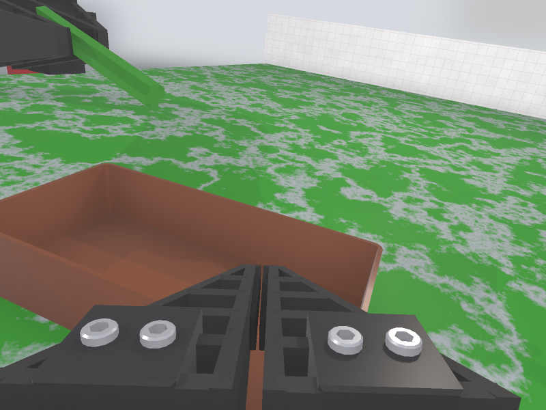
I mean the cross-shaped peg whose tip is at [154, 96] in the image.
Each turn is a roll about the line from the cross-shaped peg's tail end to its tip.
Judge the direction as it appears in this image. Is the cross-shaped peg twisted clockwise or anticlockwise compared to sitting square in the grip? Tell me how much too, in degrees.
Anticlockwise, 13°
